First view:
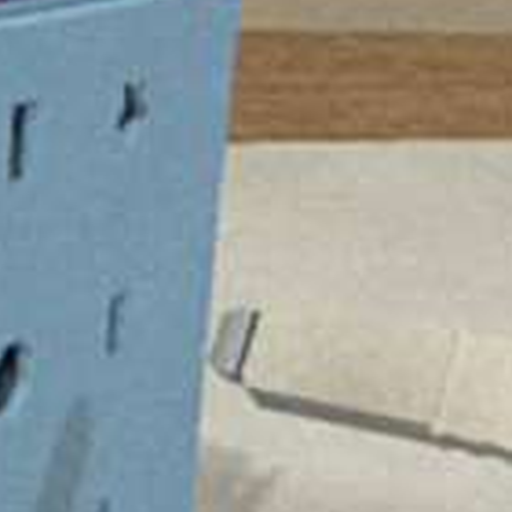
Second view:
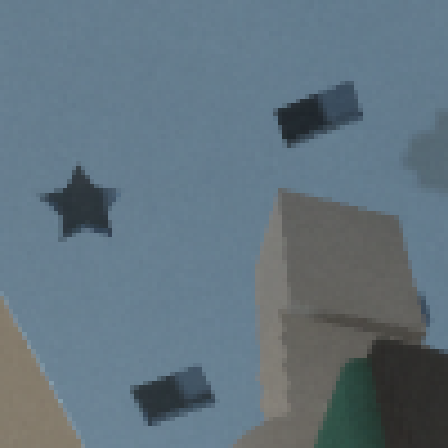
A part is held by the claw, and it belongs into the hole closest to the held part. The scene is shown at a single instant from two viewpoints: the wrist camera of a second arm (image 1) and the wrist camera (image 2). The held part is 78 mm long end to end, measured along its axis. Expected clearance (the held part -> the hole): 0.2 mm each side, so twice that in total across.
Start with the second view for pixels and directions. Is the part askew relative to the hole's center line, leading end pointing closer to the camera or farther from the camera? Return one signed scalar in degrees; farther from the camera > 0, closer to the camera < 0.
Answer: 2
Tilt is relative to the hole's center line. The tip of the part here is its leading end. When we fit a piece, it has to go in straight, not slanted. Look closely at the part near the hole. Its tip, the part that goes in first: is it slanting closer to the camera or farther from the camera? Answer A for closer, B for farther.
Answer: B
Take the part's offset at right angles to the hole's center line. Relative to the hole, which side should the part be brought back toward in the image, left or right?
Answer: Right
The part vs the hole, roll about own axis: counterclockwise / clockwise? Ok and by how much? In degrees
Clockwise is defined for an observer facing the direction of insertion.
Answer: clockwise, 35 degrees
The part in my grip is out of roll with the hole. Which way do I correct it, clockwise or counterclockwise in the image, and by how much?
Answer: Counterclockwise, by 35°.
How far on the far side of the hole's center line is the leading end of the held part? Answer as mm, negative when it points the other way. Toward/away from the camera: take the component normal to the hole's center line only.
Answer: 4.3
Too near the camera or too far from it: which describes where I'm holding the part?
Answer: Too far from it.
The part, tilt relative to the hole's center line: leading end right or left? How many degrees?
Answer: 0 degrees
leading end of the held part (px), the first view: [218, 341]
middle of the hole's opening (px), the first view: [117, 326]
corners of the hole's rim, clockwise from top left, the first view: [111, 297], [127, 289], [122, 354], [106, 362]
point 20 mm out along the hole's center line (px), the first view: [248, 355]
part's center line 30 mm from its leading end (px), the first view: [435, 385]
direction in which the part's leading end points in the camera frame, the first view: [-0.92, -0.20, 0.34]
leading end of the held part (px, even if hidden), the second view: [321, 217]
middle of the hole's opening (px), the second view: [318, 114]
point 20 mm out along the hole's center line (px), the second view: [332, 190]
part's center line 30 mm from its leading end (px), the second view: [341, 351]
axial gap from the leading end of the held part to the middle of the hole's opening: 17.0 mm
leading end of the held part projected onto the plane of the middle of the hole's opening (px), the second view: [310, 152]
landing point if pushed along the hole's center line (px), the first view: [105, 316]
